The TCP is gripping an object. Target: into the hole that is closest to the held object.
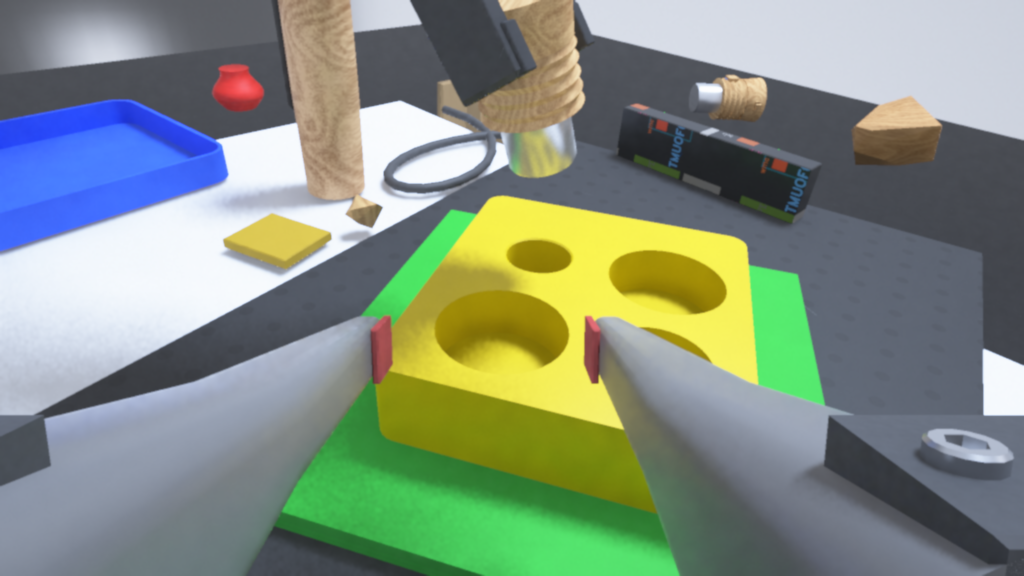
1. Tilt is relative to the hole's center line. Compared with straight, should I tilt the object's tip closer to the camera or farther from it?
Closer to the camera.
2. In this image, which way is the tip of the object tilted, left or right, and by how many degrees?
Right, 14.7 degrees
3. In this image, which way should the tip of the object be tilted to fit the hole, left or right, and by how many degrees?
Left, 14.7 degrees
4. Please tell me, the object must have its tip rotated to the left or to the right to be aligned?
To the left.
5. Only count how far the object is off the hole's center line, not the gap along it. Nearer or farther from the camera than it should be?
nearer
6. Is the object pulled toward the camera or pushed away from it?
pulled
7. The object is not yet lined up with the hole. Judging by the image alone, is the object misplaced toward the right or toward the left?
Toward the left
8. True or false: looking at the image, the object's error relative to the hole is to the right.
False
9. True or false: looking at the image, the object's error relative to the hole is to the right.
False
